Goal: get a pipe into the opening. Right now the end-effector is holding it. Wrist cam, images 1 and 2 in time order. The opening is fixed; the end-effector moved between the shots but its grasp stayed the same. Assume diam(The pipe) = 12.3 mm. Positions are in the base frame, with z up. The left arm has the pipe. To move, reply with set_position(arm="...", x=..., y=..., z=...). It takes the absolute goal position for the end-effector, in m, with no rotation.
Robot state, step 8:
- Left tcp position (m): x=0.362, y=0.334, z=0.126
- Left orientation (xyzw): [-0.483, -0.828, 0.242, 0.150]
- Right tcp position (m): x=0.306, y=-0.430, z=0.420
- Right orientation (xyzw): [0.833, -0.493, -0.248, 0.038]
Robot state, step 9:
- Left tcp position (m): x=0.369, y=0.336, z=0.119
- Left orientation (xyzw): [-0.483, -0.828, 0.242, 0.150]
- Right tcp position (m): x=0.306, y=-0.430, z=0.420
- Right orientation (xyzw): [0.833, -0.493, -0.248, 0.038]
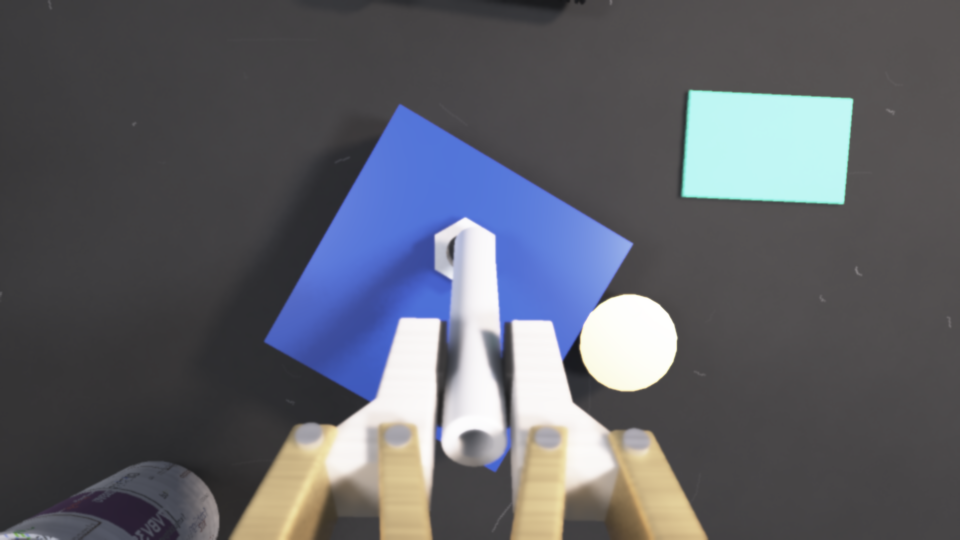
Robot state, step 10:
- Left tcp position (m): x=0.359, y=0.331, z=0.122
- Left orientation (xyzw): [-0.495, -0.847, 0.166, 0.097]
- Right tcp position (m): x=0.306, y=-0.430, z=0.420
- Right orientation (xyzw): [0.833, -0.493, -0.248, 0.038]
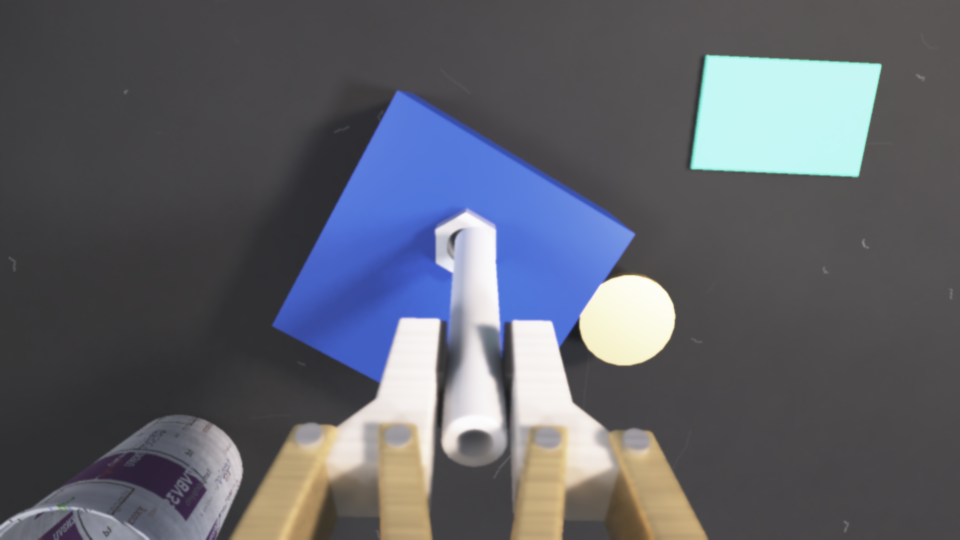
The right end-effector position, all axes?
x=0.306, y=-0.430, z=0.420
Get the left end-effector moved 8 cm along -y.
set_position(arm="left", x=0.359, y=0.251, z=0.122)
